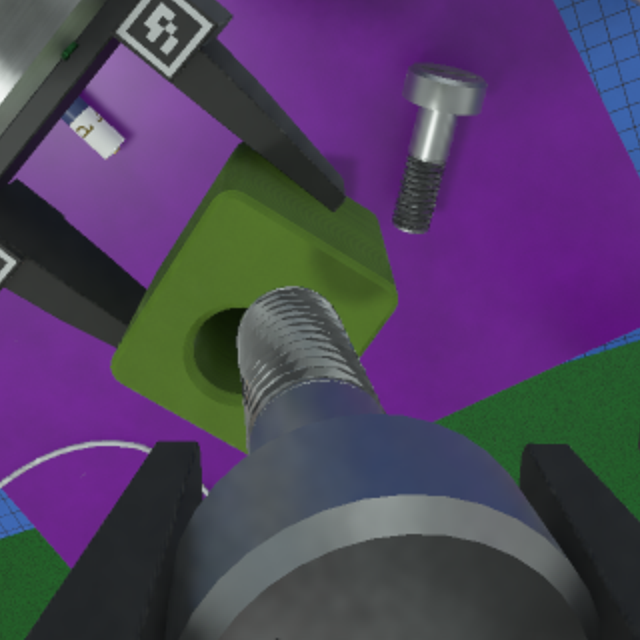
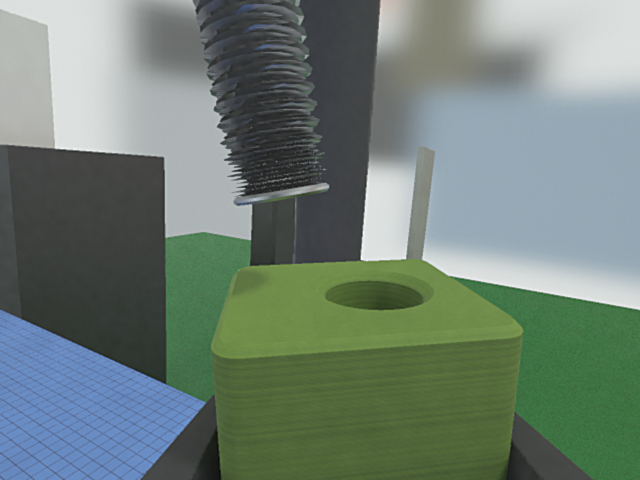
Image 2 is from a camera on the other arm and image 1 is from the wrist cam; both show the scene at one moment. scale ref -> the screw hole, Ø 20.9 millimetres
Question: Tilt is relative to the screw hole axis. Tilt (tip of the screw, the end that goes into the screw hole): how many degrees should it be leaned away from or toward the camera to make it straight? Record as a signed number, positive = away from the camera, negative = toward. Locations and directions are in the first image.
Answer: -6°
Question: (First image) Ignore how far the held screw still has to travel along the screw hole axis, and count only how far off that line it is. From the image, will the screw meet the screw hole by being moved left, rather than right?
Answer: Yes
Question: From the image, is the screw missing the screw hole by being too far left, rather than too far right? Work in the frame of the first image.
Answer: No
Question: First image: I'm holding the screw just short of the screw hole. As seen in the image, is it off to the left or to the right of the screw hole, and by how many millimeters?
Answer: To the right, 9.2 mm
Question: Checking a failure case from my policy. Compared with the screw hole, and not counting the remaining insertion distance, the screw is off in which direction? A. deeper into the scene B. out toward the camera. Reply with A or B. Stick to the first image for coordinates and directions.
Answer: B
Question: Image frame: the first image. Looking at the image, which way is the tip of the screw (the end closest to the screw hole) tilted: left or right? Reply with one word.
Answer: left
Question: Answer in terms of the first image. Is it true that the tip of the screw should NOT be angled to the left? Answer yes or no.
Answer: yes
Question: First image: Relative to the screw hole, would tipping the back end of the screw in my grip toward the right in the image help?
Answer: No
